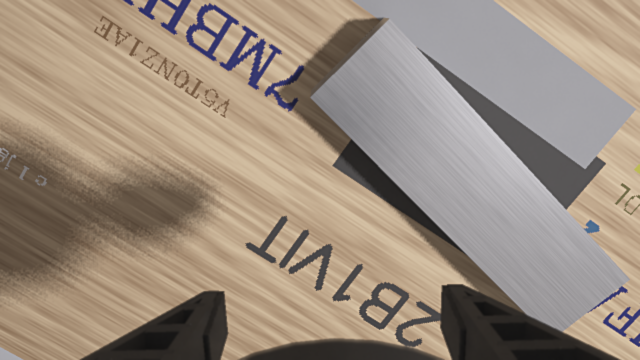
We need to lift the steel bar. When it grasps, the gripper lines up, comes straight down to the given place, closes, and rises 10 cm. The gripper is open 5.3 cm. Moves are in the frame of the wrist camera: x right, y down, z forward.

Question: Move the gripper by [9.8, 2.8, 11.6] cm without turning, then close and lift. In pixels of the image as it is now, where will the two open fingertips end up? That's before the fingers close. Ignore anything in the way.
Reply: [484, 314] and [602, 311]

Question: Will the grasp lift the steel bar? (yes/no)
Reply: no

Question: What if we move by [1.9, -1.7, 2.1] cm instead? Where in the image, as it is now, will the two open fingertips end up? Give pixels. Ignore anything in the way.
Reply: [304, 236] and [491, 231]

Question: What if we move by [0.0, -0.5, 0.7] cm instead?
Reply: [230, 285] and [435, 279]

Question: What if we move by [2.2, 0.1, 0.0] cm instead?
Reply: [313, 316] and [528, 310]

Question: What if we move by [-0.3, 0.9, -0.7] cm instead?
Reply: [209, 356] and [435, 351]

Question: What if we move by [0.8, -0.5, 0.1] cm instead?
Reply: [259, 290] and [473, 284]

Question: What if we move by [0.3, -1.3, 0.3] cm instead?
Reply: [239, 259] and [448, 253]
